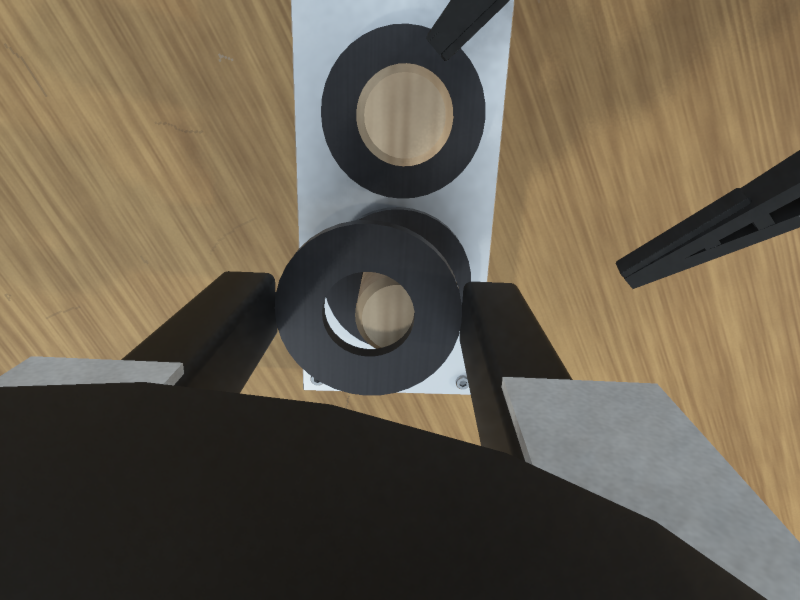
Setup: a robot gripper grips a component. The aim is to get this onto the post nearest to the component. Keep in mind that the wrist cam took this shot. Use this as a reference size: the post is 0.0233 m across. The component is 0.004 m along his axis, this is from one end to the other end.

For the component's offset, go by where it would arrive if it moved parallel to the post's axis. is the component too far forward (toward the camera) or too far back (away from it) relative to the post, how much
too far forward, 2.9 mm
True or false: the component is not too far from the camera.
True
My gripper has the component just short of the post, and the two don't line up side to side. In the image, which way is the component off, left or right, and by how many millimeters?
Left, 7.7 mm
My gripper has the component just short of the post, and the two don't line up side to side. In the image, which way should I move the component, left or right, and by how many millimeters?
Right, 7.7 mm
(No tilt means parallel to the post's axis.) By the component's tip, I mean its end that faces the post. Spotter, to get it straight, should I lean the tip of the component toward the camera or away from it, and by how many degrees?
Away from the camera, 2.6°
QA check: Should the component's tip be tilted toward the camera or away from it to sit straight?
The tip should be tilted 2.6° away from the camera.
